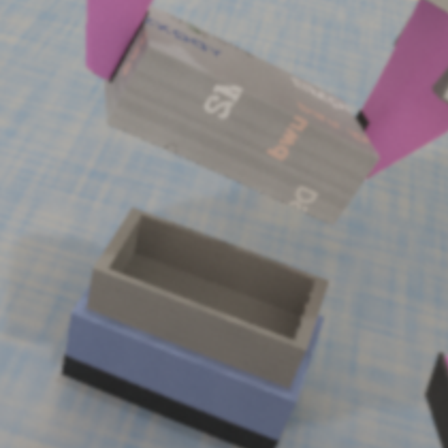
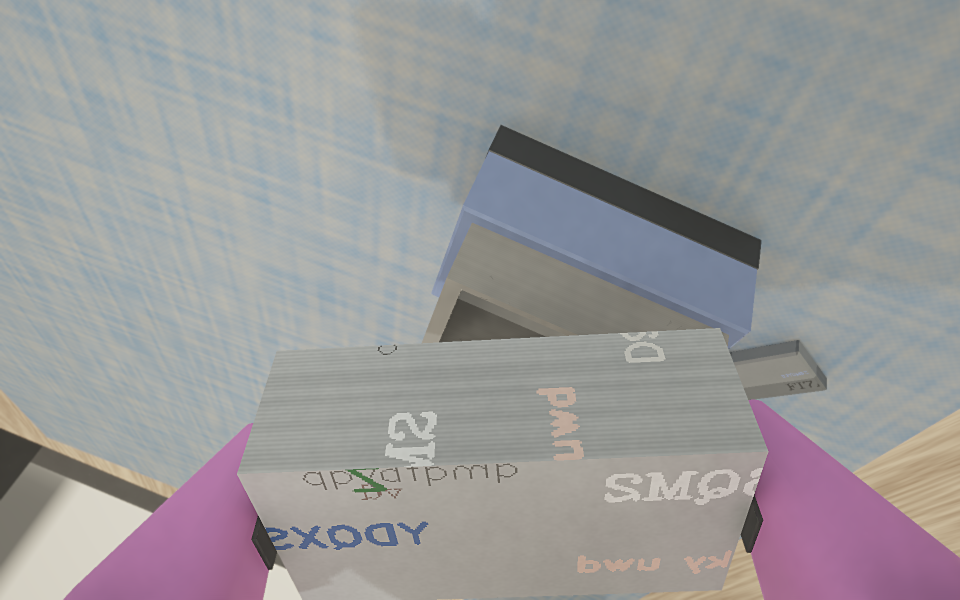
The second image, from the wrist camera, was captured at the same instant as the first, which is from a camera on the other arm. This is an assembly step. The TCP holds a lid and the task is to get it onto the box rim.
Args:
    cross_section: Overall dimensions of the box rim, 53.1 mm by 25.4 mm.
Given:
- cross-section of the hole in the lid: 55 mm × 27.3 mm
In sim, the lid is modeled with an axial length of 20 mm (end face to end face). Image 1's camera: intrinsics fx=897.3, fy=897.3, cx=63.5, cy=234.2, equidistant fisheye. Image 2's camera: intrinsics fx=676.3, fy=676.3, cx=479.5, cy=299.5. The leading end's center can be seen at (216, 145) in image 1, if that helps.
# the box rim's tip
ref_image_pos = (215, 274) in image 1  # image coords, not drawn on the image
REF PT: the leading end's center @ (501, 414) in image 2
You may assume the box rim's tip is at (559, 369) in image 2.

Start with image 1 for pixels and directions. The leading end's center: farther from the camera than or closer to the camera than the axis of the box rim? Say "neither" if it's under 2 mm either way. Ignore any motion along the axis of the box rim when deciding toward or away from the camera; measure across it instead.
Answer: Farther

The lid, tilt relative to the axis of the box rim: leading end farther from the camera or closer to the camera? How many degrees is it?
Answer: 15 deg closer

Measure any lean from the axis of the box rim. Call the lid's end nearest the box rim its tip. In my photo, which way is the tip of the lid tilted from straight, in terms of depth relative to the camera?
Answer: Toward the camera

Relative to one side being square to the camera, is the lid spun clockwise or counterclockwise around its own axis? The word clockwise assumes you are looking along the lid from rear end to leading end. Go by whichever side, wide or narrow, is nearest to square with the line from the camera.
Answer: Counterclockwise

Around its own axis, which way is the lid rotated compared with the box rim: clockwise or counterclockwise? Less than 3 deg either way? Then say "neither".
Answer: Counterclockwise

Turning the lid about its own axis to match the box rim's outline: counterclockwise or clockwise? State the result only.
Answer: Clockwise

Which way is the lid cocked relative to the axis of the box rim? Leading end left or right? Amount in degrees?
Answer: 16 deg left

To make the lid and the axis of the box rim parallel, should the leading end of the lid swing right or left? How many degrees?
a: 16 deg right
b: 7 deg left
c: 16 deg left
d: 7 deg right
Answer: a

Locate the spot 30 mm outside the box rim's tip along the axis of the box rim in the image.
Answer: (243, 177)

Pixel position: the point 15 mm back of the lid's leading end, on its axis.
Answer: (247, 93)

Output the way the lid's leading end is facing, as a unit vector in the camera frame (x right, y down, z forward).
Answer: [-0.42, 0.76, 0.49]

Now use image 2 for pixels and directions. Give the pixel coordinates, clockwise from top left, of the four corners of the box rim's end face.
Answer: (446, 277), (721, 397), (655, 446), (420, 345)

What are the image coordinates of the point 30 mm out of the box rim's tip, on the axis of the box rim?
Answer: (515, 516)

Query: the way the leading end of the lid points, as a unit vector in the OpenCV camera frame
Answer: [0.00, -0.65, 0.76]

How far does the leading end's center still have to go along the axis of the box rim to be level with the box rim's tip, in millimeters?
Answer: 23 mm

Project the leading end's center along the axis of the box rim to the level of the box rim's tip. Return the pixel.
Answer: (540, 299)

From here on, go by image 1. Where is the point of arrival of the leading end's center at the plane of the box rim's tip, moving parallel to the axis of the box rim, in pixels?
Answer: (198, 217)
